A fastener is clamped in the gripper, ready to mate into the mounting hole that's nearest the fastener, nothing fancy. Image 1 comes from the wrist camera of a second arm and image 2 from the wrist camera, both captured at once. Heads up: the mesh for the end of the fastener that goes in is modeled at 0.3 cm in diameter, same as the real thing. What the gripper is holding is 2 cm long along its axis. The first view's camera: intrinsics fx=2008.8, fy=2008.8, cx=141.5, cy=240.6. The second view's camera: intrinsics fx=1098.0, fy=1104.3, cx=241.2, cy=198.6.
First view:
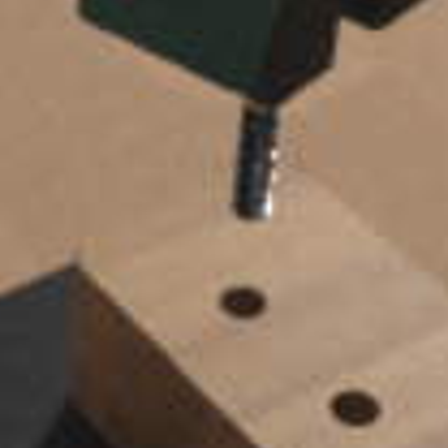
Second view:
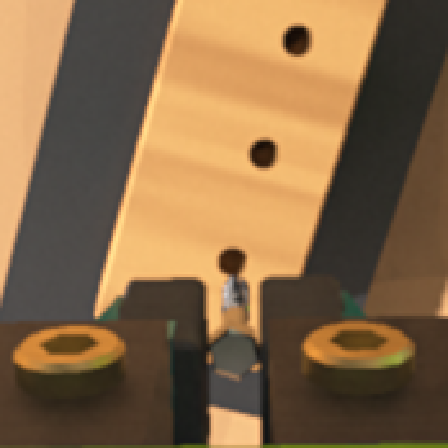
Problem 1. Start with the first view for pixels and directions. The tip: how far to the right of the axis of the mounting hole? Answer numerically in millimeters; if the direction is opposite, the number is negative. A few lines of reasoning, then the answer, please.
Tip at (249, 210), mounting hole at (242, 302)
Gap along the axis ≈ 9.5 mm
Pushed straight in, it lands at (242, 302)
Its miss has a component of 0.3 px to the left
Scale that way ≈ 12.7 px/mm
Offset = 0.3 / 12.7 = 0.0 mm
So: 0.0
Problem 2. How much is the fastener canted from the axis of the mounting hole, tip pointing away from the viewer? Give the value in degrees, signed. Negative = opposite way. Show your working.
If it were straight, the fastener would be seen about 50° from end-on
It's seen about 52° from end-on
Its tail end leans 52 - 50 = 2° away from the viewer, so its tip points toward the viewer
So: -2
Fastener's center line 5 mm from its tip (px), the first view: (255, 157)
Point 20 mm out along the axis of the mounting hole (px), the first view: (258, 99)
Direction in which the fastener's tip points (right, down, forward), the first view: [-0.06, 0.78, 0.63]
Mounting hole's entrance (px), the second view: (232, 262)
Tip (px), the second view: (236, 287)
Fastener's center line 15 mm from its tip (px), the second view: (234, 336)
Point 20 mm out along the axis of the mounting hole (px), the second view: (240, 320)
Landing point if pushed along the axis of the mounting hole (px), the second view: (232, 261)
